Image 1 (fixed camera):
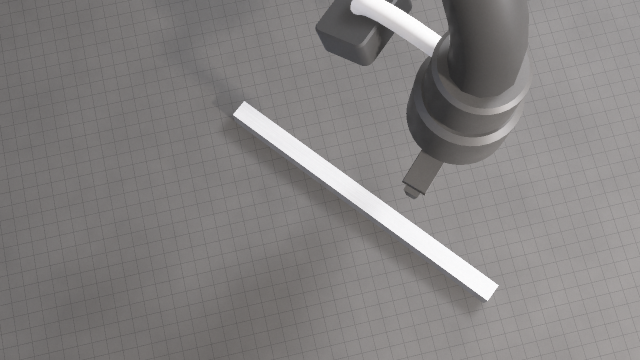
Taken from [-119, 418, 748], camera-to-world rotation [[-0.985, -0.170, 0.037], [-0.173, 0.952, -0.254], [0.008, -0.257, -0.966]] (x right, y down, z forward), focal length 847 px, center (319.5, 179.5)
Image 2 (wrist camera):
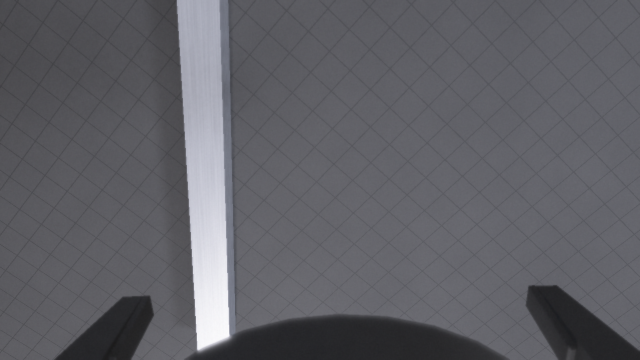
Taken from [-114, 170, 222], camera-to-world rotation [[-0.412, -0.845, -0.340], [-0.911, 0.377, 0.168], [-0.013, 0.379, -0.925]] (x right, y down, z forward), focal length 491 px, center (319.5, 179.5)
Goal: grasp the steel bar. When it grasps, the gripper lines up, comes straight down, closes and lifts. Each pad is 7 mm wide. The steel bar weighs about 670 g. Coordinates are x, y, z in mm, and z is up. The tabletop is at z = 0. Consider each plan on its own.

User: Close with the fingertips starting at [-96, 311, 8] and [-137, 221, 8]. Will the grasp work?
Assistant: Yes.

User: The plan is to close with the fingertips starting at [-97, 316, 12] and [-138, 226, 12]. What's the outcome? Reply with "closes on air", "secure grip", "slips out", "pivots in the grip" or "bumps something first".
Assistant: secure grip

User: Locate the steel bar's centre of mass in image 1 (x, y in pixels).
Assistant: [361, 200]

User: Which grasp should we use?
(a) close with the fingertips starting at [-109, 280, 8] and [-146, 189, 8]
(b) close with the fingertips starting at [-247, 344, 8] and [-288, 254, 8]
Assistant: (a)

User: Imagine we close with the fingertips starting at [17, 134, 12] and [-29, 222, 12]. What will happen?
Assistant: It slips out as the fingers close.

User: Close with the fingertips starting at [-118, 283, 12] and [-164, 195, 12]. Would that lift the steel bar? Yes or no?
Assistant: Yes

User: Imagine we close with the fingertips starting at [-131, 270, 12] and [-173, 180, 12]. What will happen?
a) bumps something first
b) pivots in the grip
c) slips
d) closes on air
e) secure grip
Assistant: e
